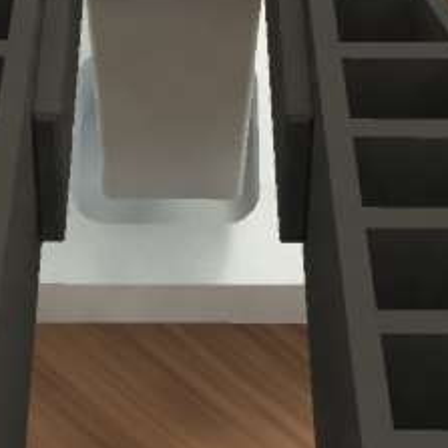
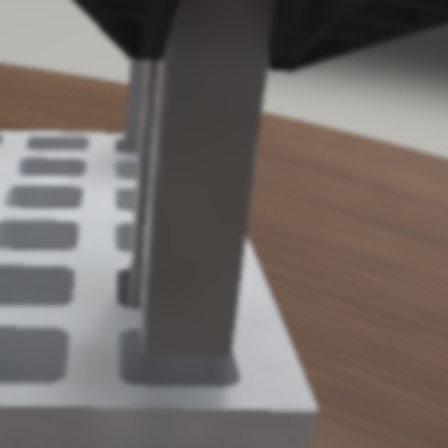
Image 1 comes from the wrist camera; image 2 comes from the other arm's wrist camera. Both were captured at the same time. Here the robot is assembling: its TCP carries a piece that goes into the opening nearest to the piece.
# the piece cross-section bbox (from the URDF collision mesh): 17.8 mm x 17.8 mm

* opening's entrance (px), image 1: x=166, y=134
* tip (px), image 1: x=173, y=134
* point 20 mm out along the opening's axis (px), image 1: x=166, y=74
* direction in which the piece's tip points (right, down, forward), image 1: [-0.02, 0.50, 0.87]
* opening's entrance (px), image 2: x=176, y=356
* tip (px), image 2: x=184, y=334
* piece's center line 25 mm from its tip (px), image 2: x=195, y=219
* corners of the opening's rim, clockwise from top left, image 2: x=117, y=328, x=227, y=331, x=243, y=388, x=118, y=385
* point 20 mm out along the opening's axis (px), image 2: x=184, y=268
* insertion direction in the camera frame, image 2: [-0.13, 0.84, 0.53]
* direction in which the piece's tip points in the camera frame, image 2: [-0.13, 0.84, 0.53]
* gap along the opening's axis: 6.4 mm
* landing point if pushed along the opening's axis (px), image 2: x=181, y=362
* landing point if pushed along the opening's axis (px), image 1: x=172, y=152

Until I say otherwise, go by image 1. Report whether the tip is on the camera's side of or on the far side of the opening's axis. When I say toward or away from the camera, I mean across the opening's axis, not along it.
camera's side

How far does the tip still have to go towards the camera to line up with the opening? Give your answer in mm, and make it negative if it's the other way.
-2.5

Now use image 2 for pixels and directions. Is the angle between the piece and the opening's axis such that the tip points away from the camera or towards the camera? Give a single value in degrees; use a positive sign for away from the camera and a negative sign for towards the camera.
0.0
